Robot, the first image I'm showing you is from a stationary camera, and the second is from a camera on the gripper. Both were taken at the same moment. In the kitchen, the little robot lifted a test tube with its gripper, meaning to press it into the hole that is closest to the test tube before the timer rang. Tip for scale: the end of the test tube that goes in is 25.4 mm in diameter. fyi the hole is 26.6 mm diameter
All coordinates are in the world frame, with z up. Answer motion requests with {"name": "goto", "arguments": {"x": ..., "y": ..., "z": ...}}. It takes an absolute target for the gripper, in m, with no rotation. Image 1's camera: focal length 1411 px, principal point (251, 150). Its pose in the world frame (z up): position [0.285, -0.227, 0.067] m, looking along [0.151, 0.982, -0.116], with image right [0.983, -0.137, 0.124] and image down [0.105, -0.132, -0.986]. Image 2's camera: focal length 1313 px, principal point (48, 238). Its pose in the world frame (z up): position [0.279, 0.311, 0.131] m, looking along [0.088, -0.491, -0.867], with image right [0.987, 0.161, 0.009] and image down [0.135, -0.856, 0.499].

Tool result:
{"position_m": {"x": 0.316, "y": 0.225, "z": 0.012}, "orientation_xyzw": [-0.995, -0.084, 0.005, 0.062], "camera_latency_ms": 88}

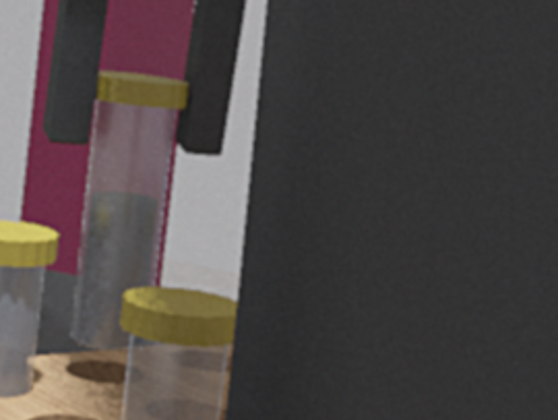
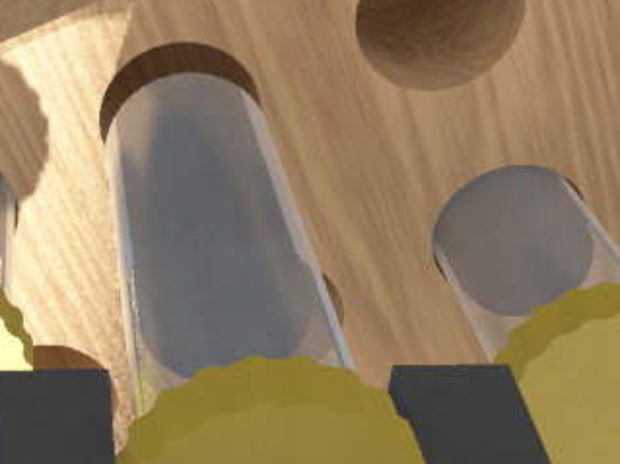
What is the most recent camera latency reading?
88 ms
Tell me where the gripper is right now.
{"x": 0.316, "y": 0.225, "z": 0.012}
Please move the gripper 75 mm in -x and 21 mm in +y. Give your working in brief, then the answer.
Now at {"x": 0.316, "y": 0.225, "z": 0.012}
Move by {"x": -0.075, "y": 0.021, "z": 0.000}
x: 0.316 - 0.075 = 0.241
y: 0.225 + 0.021 = 0.246
z: 0.012 + 0.000 = 0.012
Answer: {"name": "goto", "arguments": {"x": 0.241, "y": 0.246, "z": 0.012}}
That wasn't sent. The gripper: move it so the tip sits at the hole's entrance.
{"name": "goto", "arguments": {"x": 0.316, "y": 0.225, "z": 0.002}}
